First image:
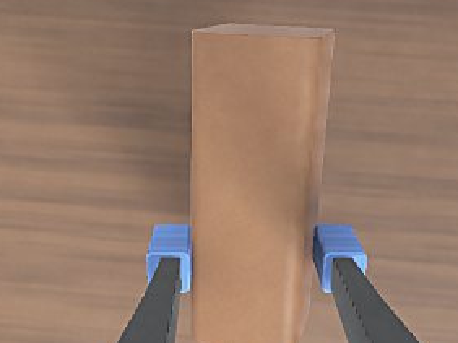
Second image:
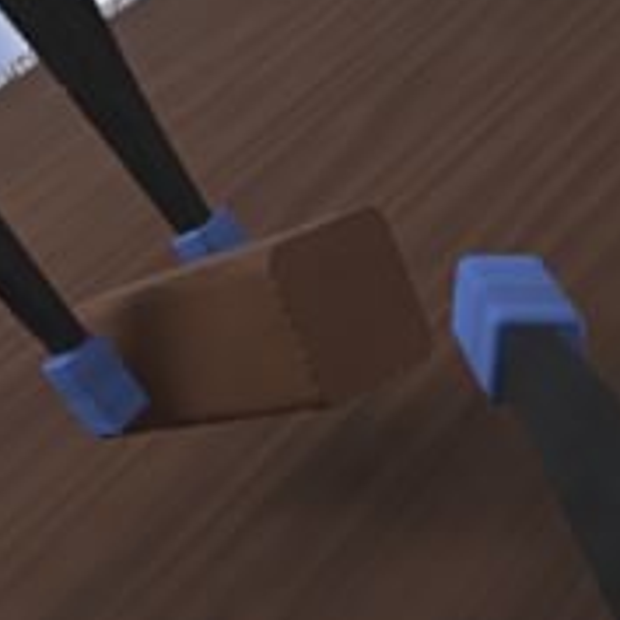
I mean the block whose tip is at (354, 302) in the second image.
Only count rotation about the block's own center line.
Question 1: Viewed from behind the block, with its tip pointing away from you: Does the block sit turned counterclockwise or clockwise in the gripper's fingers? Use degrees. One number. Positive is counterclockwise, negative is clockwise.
17.6
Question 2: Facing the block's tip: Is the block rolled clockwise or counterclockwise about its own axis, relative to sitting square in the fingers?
clockwise
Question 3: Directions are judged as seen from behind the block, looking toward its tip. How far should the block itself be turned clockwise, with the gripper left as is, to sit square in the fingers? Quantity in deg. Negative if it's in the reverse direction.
17.6
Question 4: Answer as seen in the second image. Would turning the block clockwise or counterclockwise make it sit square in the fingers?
counterclockwise
